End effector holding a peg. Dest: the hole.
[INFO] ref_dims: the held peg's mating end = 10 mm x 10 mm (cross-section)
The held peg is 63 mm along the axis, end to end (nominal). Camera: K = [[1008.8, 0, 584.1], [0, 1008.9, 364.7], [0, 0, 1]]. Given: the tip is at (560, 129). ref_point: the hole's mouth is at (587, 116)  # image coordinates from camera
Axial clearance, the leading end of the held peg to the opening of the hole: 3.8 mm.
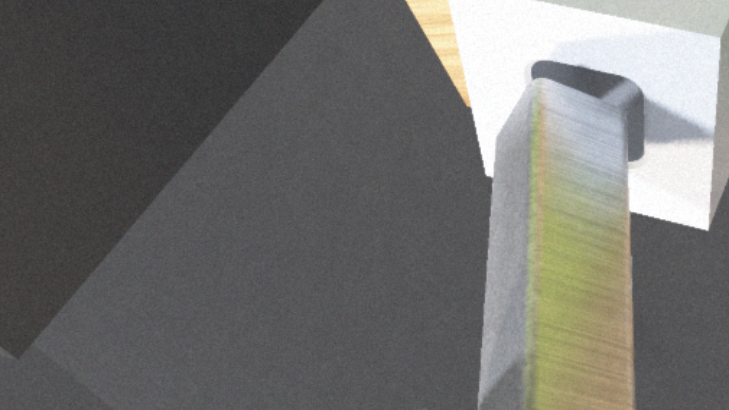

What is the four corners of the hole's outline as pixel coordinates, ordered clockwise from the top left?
(526, 59), (641, 84), (643, 169), (538, 144)
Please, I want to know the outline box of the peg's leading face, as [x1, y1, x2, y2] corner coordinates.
[490, 73, 632, 178]
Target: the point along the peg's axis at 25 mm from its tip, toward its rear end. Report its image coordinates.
(556, 351)
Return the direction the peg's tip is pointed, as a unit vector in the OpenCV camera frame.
[0.00, -0.84, 0.54]
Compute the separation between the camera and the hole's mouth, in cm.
10.1 cm
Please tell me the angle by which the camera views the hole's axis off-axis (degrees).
50°
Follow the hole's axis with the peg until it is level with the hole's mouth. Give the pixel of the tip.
(574, 101)
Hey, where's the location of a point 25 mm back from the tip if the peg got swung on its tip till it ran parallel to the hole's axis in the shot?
(451, 343)
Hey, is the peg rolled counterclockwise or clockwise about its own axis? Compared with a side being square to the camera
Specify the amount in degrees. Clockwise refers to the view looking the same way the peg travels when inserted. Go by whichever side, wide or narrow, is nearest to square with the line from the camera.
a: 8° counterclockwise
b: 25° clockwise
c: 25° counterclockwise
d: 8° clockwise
b
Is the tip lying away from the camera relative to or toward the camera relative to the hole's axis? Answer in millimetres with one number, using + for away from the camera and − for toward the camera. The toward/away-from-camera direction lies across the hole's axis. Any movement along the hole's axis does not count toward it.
-1
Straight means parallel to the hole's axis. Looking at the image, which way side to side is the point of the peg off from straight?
Left
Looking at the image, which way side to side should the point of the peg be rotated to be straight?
Right
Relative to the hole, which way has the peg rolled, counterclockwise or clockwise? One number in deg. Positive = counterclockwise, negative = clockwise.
-31
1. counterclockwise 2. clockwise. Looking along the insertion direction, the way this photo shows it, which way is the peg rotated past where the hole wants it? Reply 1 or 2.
2
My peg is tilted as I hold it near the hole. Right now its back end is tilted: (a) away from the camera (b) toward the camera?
b
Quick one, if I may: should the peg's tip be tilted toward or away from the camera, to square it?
Toward
